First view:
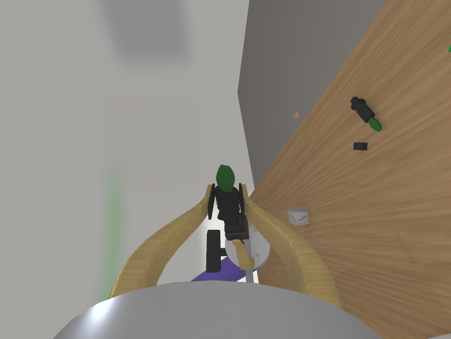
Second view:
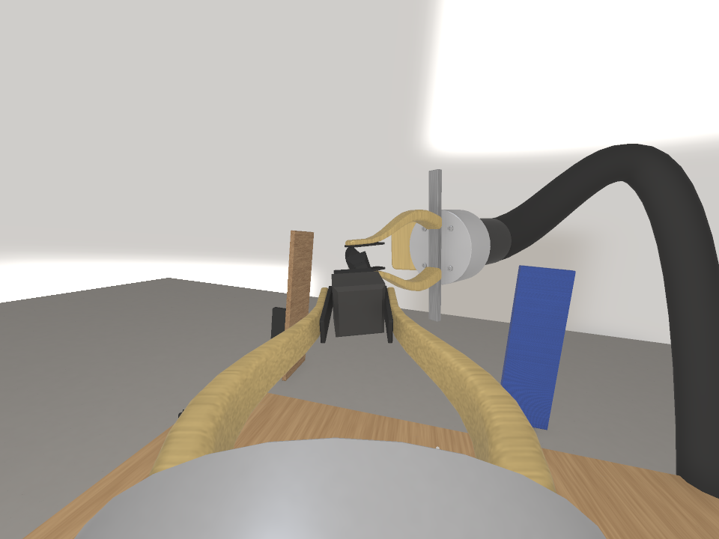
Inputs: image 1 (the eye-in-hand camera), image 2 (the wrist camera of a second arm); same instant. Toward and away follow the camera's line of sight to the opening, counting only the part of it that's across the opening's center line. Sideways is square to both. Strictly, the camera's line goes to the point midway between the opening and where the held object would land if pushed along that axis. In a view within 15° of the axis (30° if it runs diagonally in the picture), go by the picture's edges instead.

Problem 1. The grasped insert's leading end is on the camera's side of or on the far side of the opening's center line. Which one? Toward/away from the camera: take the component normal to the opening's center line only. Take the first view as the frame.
camera's side
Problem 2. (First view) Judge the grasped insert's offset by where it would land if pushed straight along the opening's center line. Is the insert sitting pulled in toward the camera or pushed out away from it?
Pulled in toward the camera, 7.2 mm.
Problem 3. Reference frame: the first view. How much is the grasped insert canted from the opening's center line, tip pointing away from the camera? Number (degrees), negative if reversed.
4
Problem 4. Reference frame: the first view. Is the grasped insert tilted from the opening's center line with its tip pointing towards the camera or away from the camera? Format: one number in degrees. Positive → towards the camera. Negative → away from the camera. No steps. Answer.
-4
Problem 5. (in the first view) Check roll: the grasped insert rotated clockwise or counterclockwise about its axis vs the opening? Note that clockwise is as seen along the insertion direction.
clockwise
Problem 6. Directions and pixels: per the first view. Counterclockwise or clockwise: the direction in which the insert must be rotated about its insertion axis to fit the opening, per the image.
counterclockwise
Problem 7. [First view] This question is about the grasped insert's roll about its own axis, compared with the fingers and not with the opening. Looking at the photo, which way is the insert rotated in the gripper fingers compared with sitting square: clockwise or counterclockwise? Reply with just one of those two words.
clockwise
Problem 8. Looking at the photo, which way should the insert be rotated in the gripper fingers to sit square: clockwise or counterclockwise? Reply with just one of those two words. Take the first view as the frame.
counterclockwise
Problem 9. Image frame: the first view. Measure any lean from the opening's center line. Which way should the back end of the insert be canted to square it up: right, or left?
It should be canted left.
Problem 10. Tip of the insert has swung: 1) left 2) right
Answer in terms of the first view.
1
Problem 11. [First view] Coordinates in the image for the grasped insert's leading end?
(229, 221)
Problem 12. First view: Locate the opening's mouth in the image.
(234, 221)
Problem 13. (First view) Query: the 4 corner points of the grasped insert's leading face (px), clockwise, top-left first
(226, 216), (234, 219), (233, 225), (224, 223)
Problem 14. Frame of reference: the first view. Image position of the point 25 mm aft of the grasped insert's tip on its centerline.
(228, 207)
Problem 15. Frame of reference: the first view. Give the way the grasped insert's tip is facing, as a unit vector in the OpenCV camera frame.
[0.06, 0.65, 0.76]
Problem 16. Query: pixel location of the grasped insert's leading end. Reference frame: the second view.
(363, 272)
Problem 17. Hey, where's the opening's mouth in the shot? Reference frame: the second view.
(352, 288)
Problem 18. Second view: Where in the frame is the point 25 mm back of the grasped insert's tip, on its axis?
(357, 264)
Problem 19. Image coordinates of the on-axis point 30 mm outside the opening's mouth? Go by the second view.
(346, 266)
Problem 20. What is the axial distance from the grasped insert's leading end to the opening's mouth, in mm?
18.4
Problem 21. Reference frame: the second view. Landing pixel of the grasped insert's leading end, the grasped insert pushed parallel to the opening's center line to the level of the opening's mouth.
(369, 285)
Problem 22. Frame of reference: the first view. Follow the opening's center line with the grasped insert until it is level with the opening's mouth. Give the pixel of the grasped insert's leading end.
(233, 229)
